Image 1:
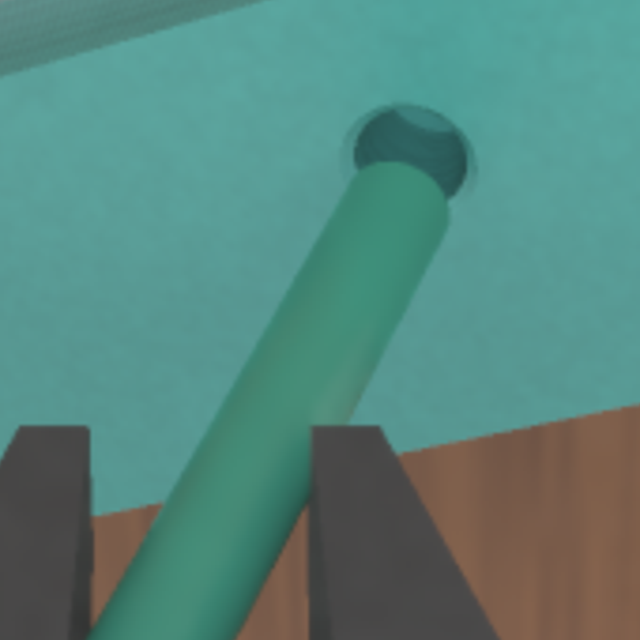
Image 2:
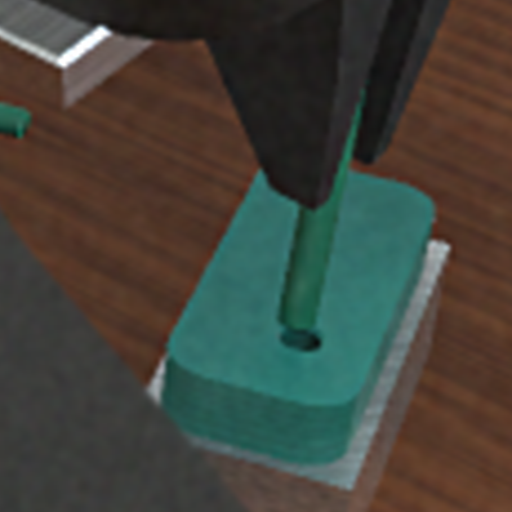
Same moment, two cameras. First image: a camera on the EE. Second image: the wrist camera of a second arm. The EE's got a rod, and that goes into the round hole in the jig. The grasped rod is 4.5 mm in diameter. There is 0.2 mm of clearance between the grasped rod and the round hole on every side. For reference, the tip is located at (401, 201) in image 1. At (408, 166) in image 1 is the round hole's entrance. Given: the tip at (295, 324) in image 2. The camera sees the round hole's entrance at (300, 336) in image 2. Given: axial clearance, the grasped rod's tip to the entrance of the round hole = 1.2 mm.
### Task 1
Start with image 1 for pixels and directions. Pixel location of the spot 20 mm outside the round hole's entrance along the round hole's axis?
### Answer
(306, 453)
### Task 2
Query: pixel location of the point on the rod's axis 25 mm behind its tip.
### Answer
(192, 583)
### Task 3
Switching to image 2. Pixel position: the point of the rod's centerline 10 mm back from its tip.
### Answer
(311, 249)
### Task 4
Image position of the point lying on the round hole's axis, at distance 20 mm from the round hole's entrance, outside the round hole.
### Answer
(325, 191)
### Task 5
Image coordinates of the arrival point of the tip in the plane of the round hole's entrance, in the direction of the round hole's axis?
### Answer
(293, 333)
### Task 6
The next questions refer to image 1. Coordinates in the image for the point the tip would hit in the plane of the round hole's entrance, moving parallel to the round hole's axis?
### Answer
(406, 186)
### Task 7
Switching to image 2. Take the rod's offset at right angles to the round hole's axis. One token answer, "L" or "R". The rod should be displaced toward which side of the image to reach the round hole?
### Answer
R
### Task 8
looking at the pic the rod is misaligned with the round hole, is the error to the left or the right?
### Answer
to the left
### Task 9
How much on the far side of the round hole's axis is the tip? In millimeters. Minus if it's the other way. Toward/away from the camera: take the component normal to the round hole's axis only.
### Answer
+1
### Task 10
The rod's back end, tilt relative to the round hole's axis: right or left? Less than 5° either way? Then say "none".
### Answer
none
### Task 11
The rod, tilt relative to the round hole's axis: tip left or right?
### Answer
left
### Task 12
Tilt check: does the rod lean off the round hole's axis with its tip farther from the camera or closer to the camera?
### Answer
closer
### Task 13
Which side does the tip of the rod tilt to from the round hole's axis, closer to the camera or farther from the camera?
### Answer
closer
